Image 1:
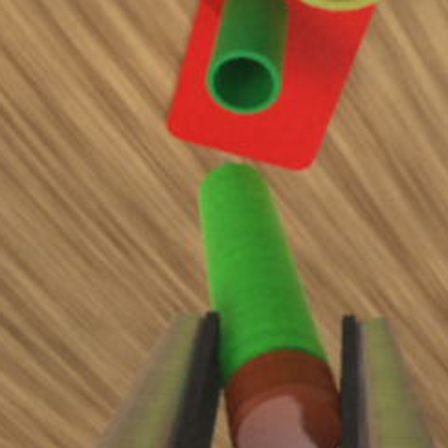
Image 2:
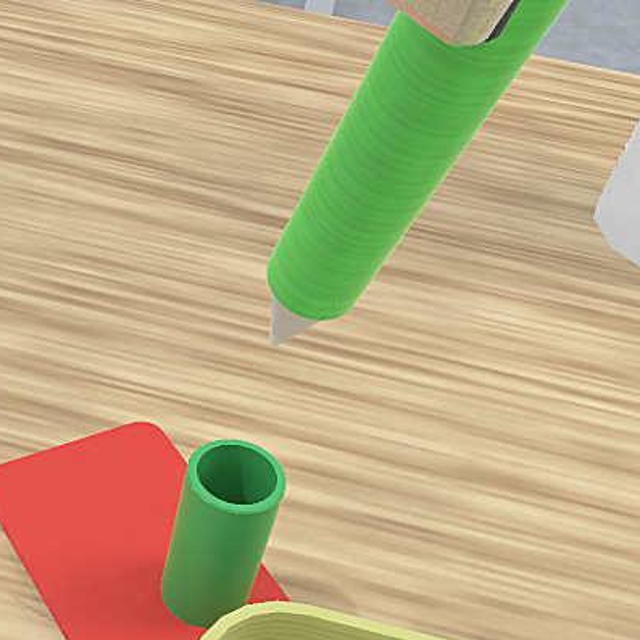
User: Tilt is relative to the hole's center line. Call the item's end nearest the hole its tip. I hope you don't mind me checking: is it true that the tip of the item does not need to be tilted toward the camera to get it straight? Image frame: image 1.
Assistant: No
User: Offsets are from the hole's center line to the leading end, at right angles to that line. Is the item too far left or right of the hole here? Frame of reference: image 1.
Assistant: left
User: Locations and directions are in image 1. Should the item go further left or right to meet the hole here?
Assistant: right
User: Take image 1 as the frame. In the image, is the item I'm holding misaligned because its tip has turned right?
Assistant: No
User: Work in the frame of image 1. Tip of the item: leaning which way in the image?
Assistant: Left
